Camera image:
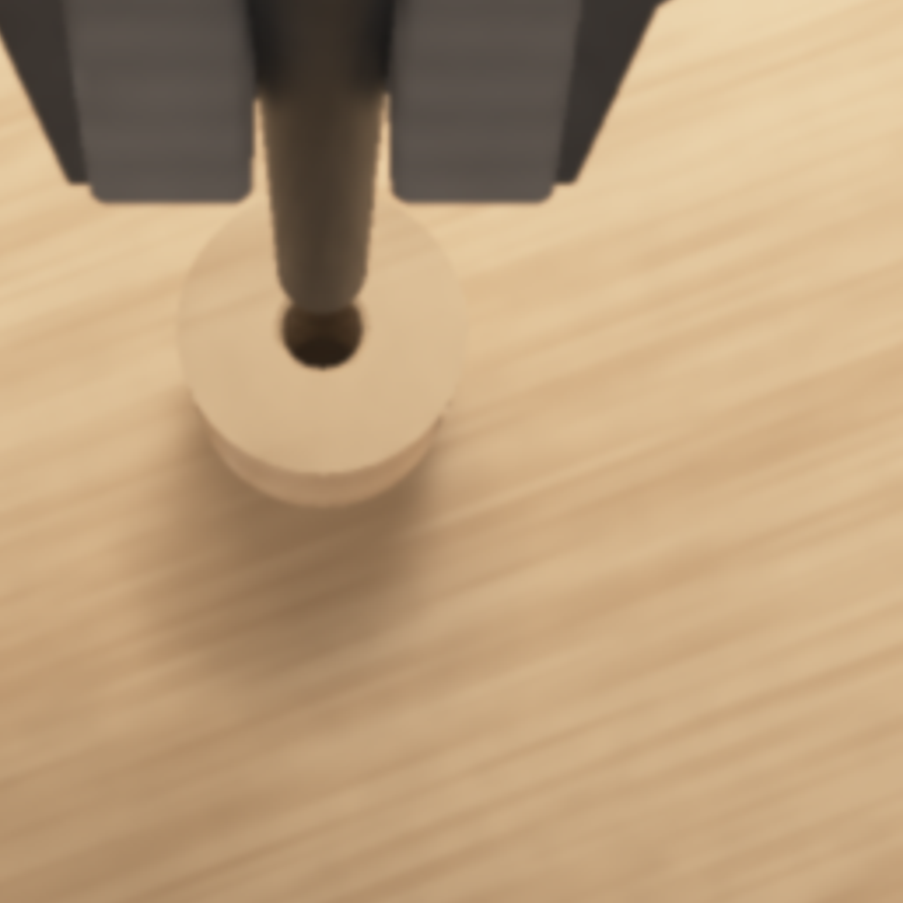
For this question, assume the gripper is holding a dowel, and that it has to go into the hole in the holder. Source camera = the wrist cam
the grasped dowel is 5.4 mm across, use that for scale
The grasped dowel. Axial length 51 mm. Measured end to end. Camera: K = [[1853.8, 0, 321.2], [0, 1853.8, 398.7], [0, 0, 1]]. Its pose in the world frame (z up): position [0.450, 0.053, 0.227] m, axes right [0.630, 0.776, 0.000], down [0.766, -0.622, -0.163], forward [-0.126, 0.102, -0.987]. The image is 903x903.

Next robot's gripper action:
It's lined up and straight, so slide it straight in.
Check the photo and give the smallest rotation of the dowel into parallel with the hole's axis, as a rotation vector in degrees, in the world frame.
[0, 0, 0]
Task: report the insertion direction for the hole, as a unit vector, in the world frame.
[0.00, 0.00, -1.00]
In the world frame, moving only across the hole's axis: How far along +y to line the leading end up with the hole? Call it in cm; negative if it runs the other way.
0.0
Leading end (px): (322, 268)
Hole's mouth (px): (322, 328)
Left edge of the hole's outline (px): (280, 328)
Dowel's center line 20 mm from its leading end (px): (321, 175)
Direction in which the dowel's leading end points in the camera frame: [0.00, 0.16, 0.99]
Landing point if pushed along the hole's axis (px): (321, 326)
